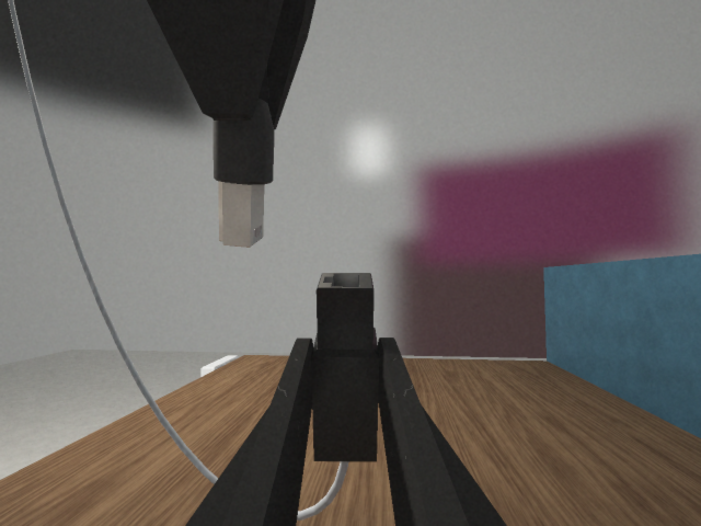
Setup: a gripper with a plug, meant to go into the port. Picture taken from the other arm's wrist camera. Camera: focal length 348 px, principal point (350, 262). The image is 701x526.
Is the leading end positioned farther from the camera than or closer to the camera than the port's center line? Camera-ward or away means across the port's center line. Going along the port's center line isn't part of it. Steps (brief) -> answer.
Leading end at (244, 241), port at (345, 279)
Gap along the axis ≈ 9.8 mm
Pushed straight in, it lands at (246, 278)
Its miss has a component of 5.5 px farther from the camera
Scale that way ≈ 1.08 px/mm
Offset = 5.5 / 1.08 = 5.1 mm
Answer: Farther
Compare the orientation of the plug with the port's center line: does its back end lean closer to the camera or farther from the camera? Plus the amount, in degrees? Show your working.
If it were straight, the plug would be seen about 80° from end-on
It's seen about 77° from end-on
Its back end leans 80 - 77 = 3° closer to the camera, so its leading end points farther from the camera
Answer: Closer, 3°
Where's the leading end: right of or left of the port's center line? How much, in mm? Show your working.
Leading end at (244, 241), port at (345, 279)
Gap along the axis ≈ 9.8 mm
Pushed straight in, it lands at (246, 278)
Its miss has a component of 98.9 px left
Scale that way ≈ 3.88 px/mm
Offset = 98.9 / 3.88 = 25.5 mm
Answer: Left, 25.5 mm
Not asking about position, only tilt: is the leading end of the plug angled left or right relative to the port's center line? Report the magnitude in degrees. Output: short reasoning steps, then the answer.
Leading end at (244, 241)
20 mm back along its center line: (245, 160)
If it were straight, that would be at (238, 160)
The difference has a component of 7.3 px right
At about 4.3 px/mm, that's 7.3 / 4.3 = 1.7 mm
Its back end leans asin(1.7 / 20) = 5° that way, so its leading end points left
Answer: Left, 5°
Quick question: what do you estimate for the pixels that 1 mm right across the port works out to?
3.8
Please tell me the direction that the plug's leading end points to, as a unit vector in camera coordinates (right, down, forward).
[-0.09, 0.96, 0.27]
